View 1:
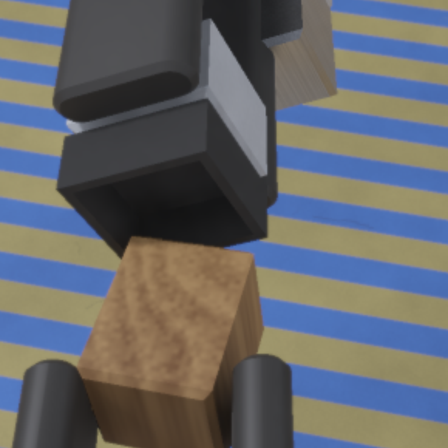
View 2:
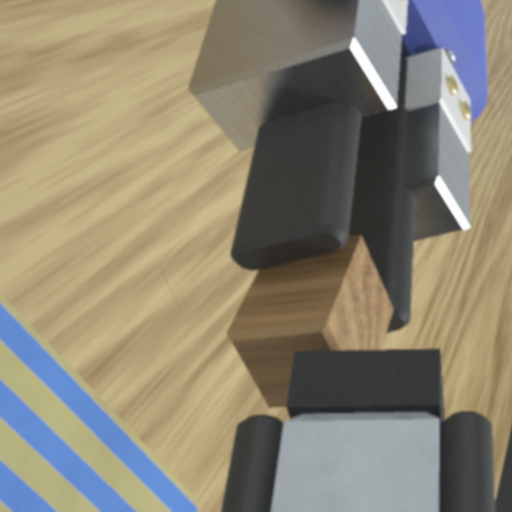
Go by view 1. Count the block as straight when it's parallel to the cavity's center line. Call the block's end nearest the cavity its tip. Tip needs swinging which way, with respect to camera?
Toward the camera.

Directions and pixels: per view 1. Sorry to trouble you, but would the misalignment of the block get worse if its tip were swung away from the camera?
Yes

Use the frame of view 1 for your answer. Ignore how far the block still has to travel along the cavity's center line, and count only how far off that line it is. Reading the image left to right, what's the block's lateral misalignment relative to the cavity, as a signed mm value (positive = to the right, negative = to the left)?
+5 mm

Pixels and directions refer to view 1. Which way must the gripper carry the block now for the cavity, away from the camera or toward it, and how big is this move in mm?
Toward the camera, 11 mm.

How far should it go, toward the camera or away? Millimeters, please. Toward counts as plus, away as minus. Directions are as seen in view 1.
+11 mm

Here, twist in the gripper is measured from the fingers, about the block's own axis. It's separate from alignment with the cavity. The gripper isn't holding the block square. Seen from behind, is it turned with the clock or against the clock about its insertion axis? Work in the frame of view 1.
It's turned against the clock.

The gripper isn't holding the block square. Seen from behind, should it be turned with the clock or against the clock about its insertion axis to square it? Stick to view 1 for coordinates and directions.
It should be turned with the clock.

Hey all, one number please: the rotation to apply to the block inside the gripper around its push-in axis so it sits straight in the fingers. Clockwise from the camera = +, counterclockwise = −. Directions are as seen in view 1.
3.2°

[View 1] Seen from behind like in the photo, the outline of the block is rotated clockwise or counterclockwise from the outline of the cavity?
clockwise

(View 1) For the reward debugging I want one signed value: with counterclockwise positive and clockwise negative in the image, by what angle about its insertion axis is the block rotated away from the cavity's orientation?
-16.4°

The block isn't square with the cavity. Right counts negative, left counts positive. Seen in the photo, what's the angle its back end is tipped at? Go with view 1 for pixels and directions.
14.8°
